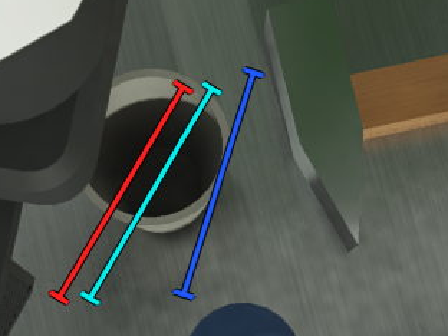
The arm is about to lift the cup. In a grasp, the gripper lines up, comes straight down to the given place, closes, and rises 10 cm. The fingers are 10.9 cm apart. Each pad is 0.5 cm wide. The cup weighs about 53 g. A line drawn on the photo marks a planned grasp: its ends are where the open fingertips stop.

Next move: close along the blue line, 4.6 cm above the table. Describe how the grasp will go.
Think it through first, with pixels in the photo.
Open fingertips: (183, 294) and (253, 72)
Way in: clear.
The fingers overlap it by 4.3 cm from their tips.
They meet a corner or a slope.
That's too steep for friction to hold.
Answer: It slips out as the fingers close.
